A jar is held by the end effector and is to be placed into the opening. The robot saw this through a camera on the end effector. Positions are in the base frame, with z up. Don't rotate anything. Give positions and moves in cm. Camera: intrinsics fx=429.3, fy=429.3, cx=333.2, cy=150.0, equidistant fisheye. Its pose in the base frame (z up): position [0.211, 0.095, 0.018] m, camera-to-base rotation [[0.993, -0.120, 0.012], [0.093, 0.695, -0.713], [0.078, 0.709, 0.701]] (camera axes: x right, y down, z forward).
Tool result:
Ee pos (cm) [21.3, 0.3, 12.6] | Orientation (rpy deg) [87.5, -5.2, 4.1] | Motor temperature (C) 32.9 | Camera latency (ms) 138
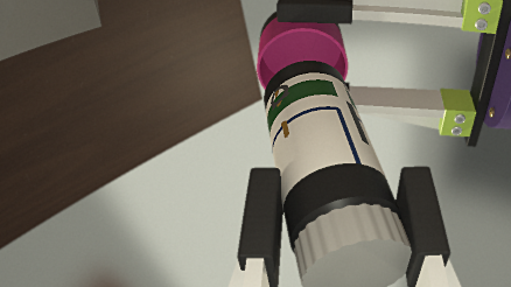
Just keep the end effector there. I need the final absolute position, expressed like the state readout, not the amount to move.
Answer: [21.3, 0.3, 12.6]
